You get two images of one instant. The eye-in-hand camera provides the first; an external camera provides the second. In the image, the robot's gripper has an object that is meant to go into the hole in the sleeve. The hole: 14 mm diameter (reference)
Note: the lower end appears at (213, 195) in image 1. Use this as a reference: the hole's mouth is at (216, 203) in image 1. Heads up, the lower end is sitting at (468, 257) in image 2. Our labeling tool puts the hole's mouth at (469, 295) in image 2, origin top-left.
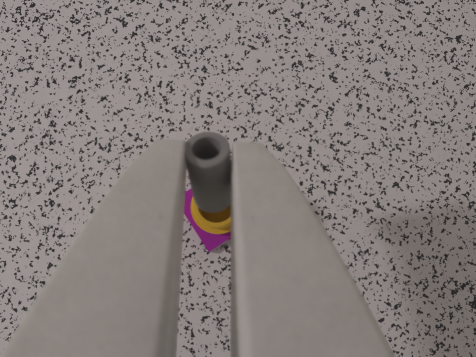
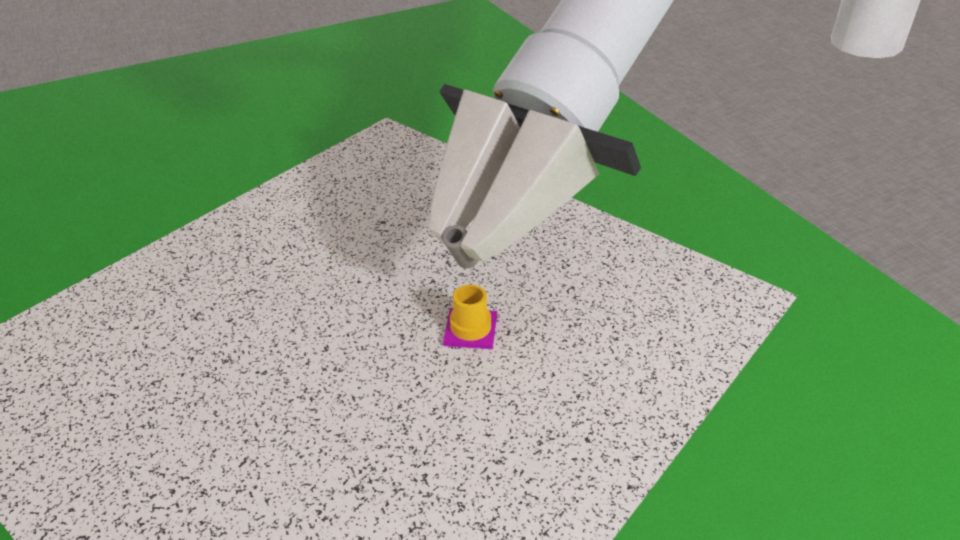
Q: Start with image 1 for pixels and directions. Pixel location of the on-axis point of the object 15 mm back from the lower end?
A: (209, 166)
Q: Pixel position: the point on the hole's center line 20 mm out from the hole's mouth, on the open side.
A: (214, 198)
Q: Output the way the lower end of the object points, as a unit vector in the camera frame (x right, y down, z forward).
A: [0.03, 0.58, 0.82]
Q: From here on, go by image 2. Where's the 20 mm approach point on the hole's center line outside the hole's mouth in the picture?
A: (468, 265)
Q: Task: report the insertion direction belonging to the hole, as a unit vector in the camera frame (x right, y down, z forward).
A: [0.02, 0.76, 0.65]
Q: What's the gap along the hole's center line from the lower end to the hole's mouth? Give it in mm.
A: 25.4 mm
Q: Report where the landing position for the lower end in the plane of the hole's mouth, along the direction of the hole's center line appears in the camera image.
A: (469, 295)
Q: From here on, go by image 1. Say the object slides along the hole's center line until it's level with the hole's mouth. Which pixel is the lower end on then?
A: (216, 202)
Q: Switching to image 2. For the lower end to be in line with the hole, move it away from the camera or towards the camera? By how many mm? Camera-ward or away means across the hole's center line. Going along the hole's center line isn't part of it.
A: 0.2 mm away
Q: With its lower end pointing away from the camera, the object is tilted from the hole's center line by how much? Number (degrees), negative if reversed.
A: 23
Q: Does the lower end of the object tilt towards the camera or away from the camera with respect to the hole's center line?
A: away
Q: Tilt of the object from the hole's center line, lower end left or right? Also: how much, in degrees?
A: 15 degrees right
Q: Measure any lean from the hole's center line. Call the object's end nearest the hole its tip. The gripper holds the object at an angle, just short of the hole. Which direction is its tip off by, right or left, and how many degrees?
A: Right, 15 degrees
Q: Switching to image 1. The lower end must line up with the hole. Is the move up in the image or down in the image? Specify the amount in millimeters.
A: 0.3 mm down
